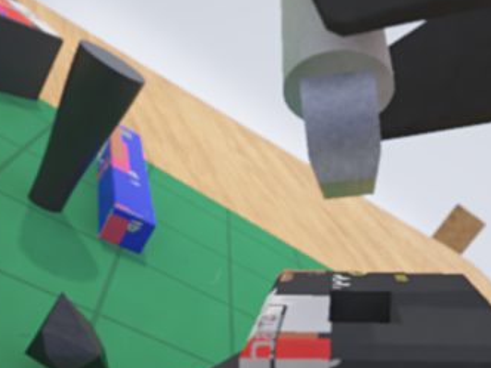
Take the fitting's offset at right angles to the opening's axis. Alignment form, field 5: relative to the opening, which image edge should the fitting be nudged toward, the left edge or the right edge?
Right edge
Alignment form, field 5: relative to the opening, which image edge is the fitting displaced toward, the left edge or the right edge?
Left edge
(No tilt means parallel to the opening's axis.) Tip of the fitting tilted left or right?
Right
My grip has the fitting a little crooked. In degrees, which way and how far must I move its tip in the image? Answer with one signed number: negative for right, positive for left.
7°
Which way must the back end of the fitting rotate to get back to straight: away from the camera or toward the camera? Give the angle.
Toward the camera, 14°
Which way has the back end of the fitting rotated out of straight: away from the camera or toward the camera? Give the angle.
Away from the camera, 14°
